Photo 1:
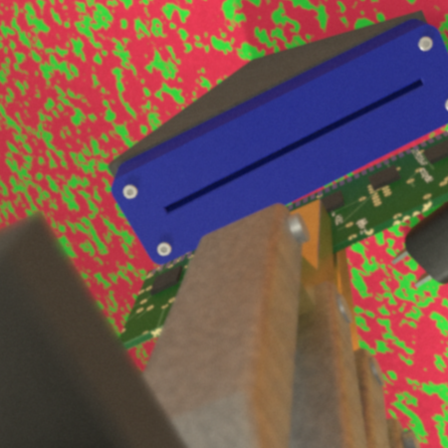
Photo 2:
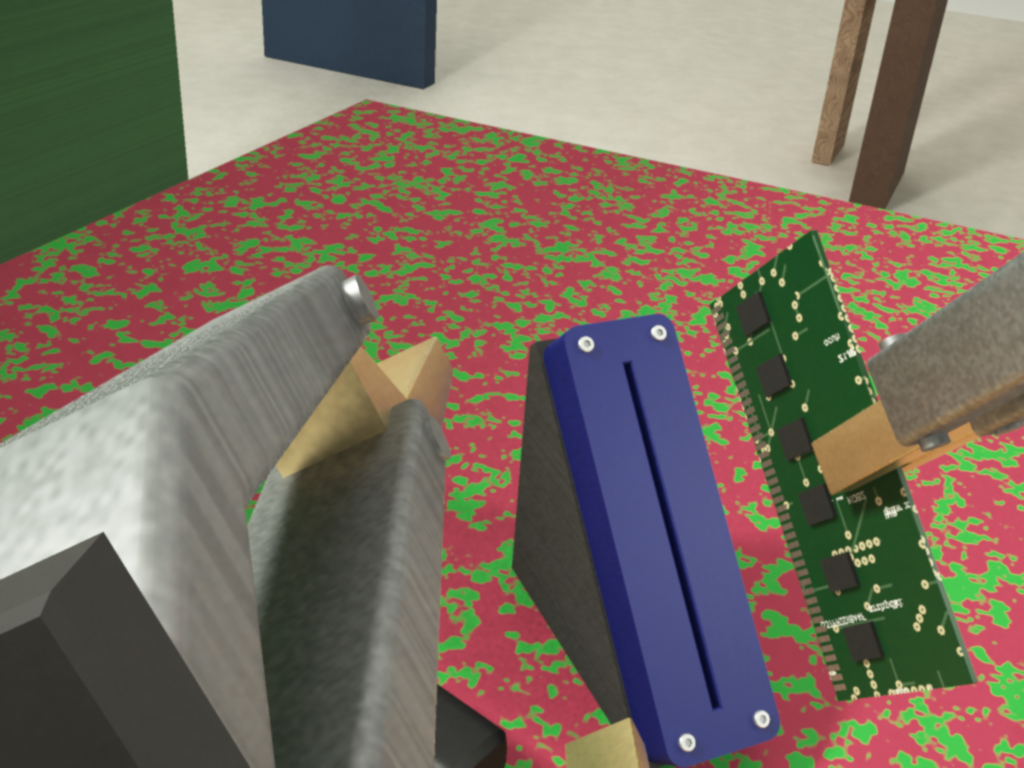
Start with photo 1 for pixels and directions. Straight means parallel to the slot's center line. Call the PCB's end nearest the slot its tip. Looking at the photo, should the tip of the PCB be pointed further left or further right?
It should be pointed further left.

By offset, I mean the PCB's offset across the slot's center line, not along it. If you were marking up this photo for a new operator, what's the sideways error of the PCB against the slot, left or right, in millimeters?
Left, 1.9 mm

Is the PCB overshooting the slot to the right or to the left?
left

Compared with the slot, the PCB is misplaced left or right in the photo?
Left

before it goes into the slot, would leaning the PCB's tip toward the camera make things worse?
no

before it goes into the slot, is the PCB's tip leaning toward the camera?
no

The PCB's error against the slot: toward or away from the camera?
Toward

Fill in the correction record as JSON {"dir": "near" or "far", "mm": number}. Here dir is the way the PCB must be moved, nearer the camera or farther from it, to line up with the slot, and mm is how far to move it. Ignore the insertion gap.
{"dir": "far", "mm": 0.7}

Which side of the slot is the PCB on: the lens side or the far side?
the lens side
